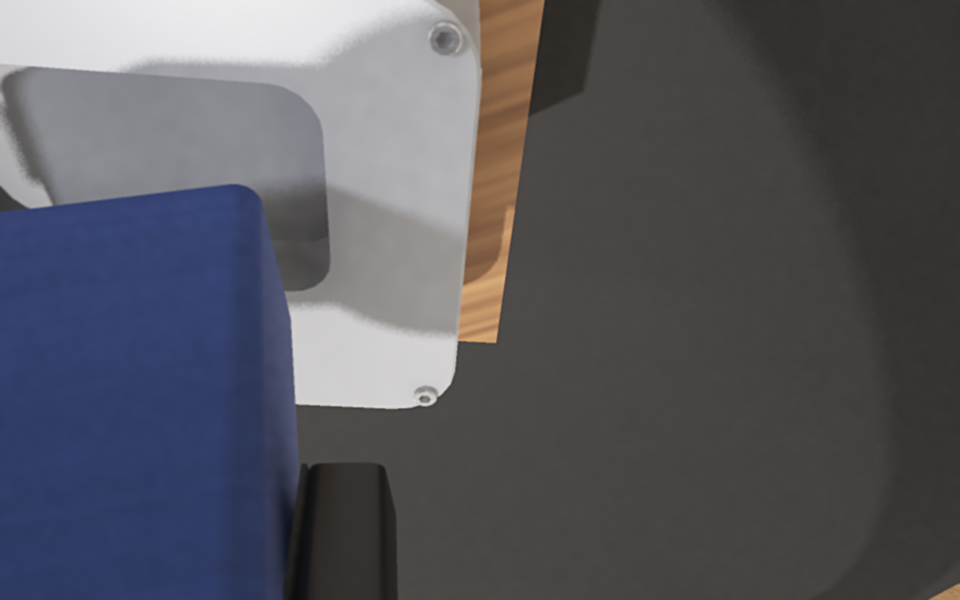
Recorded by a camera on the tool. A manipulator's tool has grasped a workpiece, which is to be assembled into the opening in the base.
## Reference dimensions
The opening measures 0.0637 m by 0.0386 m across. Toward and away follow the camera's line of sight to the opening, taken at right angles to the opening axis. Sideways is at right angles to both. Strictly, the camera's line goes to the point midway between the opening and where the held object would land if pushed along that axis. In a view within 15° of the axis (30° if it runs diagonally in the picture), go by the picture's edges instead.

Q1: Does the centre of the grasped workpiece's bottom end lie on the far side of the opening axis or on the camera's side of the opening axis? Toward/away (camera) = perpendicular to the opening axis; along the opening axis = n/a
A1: Far side
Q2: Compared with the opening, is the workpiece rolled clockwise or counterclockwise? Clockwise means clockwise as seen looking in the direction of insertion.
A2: Counterclockwise
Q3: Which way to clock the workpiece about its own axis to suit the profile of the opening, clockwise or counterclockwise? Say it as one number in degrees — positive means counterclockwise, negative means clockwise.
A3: -5
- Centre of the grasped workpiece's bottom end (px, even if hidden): (87, 289)
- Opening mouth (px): (119, 188)
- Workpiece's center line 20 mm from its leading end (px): (62, 389)
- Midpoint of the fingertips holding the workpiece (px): (57, 497)
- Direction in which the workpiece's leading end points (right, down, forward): [-0.22, -0.67, 0.71]
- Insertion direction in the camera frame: [-0.01, -0.66, 0.75]
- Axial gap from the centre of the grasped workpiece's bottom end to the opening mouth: 13 mm
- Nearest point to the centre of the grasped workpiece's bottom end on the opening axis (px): (87, 238)
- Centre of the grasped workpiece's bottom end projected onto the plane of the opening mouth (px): (117, 237)
